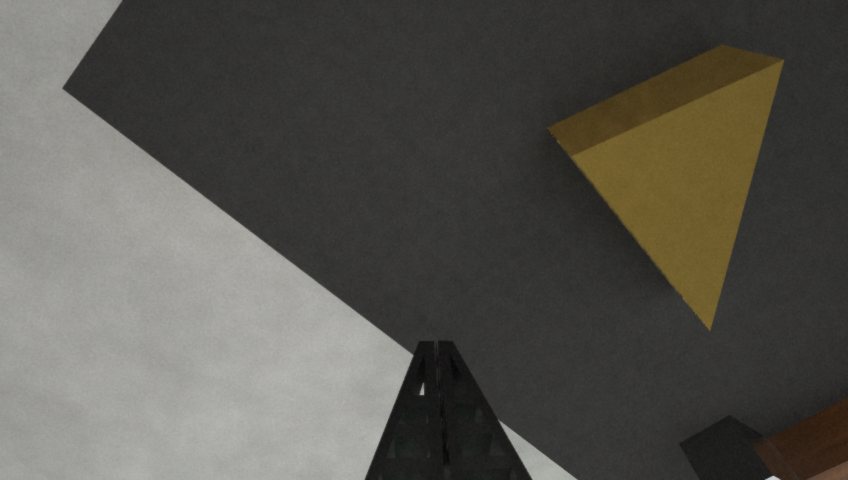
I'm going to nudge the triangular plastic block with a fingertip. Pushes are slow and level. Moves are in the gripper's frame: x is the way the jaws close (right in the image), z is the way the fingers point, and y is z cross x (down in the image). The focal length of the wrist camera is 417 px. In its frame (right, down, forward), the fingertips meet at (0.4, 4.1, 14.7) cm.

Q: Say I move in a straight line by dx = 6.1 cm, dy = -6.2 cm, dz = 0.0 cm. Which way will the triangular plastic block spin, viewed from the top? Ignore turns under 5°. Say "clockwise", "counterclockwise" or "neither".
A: neither
